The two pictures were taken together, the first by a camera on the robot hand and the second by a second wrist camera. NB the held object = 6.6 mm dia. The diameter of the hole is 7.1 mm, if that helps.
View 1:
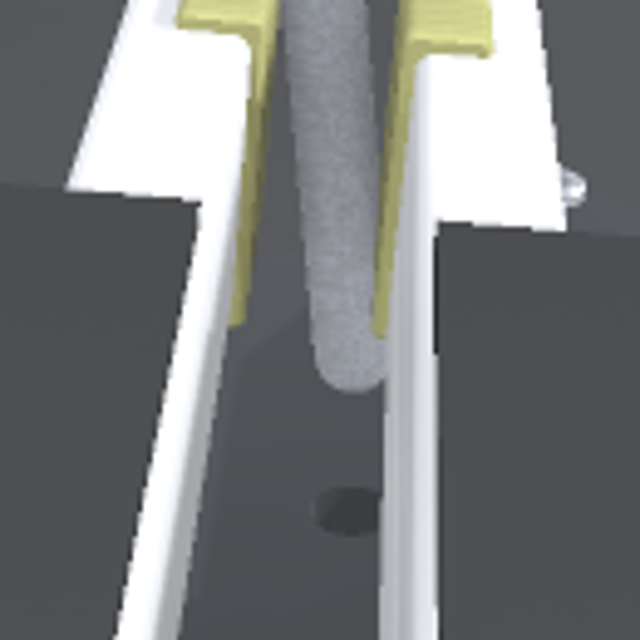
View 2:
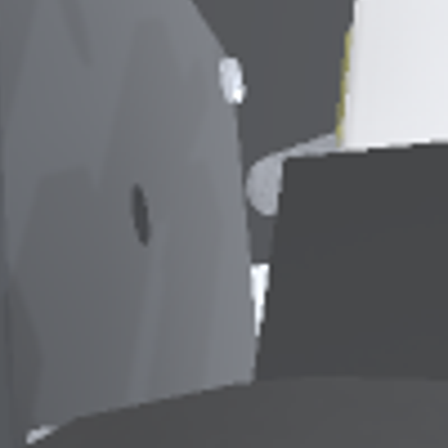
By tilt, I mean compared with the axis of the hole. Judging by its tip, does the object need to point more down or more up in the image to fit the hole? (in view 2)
up
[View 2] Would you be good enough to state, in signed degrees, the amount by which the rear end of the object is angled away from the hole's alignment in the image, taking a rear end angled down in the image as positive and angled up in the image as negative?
-10°
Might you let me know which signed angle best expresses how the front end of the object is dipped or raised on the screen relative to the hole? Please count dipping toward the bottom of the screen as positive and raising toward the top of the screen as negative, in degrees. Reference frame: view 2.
+10°
